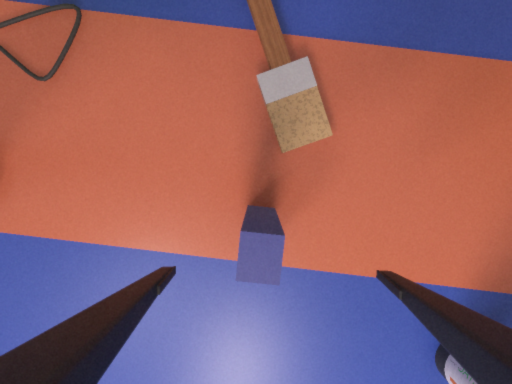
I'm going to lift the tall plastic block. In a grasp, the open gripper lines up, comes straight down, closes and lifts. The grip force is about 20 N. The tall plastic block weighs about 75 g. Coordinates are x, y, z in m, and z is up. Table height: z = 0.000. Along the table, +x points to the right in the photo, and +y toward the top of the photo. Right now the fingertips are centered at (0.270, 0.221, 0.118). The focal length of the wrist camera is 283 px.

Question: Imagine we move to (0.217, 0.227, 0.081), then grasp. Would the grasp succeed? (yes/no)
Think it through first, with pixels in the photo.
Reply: Open fingertips: (112, 241) and (274, 244)
Their height above the table: 0.081 m
Way in: a finger hits the tall plastic block at (278, 252).
Answer: no

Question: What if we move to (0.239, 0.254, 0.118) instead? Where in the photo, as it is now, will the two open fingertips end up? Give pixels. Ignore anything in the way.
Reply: (116, 210) and (319, 214)

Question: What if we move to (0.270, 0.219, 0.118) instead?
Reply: (176, 274) and (375, 277)

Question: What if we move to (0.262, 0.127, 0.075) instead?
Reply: (185, 372) and (335, 375)

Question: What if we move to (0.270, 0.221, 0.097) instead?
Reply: (185, 257) and (362, 260)
